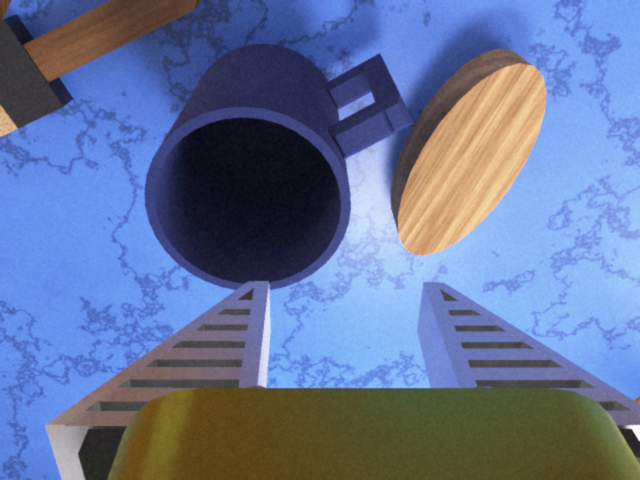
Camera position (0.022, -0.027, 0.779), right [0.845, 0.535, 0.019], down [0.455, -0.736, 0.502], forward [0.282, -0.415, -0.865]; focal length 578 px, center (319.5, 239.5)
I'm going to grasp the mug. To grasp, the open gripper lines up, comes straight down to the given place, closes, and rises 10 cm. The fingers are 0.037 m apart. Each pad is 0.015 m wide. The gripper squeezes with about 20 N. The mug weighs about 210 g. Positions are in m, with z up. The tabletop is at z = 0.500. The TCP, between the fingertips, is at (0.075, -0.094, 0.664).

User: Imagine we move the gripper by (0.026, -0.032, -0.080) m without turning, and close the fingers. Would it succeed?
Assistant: No.

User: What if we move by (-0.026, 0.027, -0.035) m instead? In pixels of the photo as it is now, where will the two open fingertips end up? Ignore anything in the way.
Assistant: (244, 117) and (382, 118)

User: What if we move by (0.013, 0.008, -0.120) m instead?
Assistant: (322, 136) and (409, 137)

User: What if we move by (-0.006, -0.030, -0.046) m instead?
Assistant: (217, 278) and (328, 279)

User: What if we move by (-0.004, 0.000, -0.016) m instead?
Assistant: (260, 264) and (398, 265)

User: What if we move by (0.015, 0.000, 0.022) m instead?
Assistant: (325, 396) and (492, 396)

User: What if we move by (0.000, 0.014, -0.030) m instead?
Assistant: (300, 208) and (432, 209)

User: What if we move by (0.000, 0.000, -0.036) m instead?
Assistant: (276, 233) and (399, 234)

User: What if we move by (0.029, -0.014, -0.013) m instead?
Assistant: (335, 355) and (462, 356)
